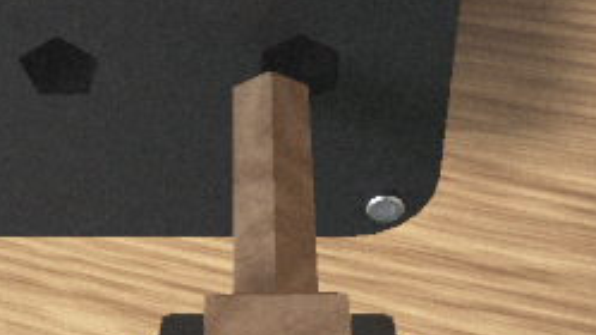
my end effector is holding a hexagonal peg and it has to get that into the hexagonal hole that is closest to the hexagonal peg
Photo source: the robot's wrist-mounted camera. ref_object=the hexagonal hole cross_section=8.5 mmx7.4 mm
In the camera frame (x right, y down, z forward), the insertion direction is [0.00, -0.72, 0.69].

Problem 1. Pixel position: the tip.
[271, 102]
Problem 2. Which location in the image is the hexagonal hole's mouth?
[300, 69]
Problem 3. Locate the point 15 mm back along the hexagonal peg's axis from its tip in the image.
[273, 223]
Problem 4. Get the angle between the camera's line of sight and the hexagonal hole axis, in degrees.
41.3 deg
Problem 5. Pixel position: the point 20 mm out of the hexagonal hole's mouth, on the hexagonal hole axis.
[302, 223]
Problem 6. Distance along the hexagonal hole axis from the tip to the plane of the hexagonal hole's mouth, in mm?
4.7 mm
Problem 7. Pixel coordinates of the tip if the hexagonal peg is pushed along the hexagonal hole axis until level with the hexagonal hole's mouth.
[271, 69]
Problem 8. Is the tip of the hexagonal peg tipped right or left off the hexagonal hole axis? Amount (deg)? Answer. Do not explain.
left, 1.3 deg
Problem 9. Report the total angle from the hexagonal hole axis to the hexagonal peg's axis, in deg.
1.9 deg
